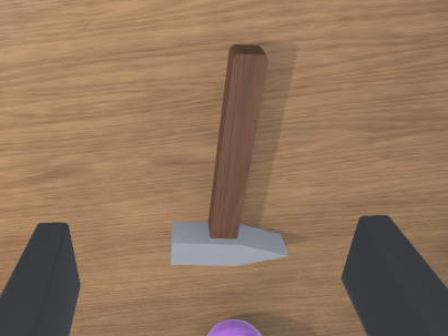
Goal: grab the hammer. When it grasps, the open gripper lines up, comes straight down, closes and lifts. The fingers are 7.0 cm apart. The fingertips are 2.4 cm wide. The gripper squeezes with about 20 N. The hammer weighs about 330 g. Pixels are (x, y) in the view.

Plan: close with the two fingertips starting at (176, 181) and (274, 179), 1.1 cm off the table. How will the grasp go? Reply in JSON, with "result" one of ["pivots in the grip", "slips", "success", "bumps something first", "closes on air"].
{"result": "success"}
